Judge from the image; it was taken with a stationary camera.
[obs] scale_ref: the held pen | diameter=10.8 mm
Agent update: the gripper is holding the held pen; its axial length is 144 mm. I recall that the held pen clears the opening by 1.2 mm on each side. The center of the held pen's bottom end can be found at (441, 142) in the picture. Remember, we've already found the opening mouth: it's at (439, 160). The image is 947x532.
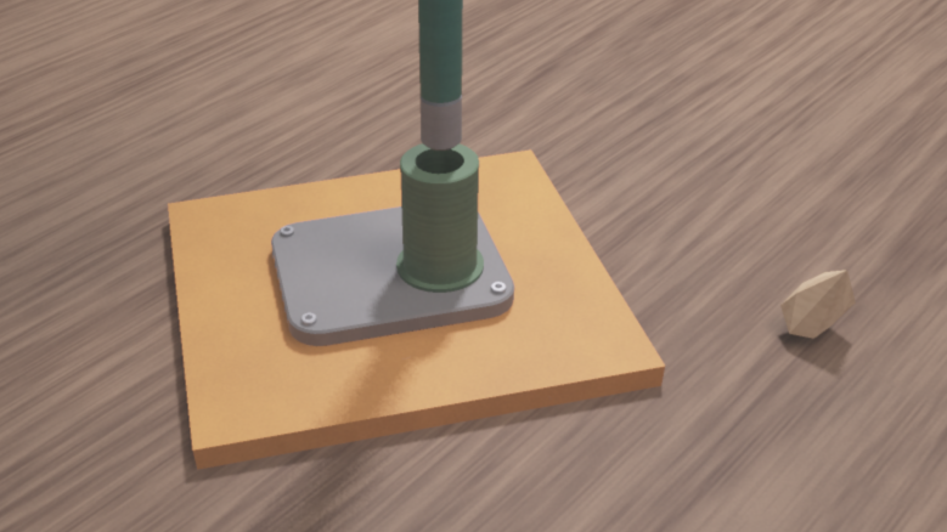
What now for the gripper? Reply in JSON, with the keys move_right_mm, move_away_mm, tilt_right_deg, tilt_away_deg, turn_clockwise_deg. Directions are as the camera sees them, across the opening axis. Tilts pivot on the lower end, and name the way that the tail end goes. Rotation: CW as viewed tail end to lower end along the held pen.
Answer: {"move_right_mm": -0.5, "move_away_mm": -0.5, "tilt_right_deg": 0, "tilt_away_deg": 0, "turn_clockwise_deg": 0}
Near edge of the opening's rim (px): (439, 174)
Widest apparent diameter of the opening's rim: 49 px
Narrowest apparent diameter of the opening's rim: 26 px
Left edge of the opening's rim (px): (414, 161)
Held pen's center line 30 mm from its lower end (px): (440, 35)
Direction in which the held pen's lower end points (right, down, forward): [0.04, 0.75, 0.66]
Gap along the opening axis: 5.4 mm
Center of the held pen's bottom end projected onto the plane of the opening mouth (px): (441, 159)
